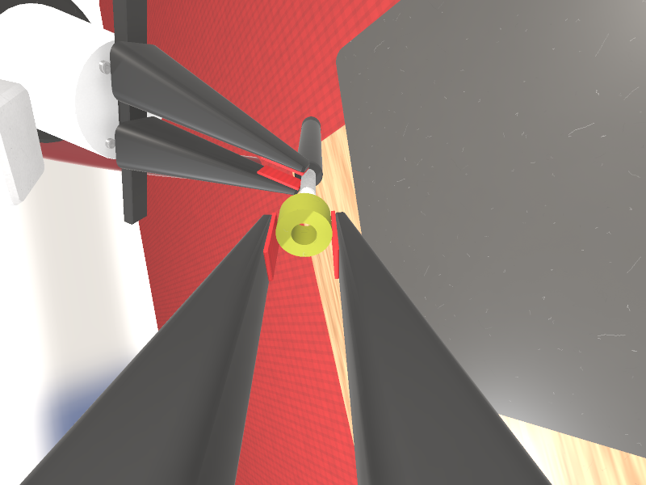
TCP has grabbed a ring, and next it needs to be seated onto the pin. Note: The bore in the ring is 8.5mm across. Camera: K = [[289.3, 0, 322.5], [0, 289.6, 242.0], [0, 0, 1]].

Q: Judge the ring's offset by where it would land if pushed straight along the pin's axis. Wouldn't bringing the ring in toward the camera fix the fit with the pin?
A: No
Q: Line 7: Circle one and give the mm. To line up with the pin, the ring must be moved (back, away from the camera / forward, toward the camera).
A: Back, away from the camera, 5.7 mm
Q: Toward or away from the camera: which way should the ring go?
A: Away from the camera
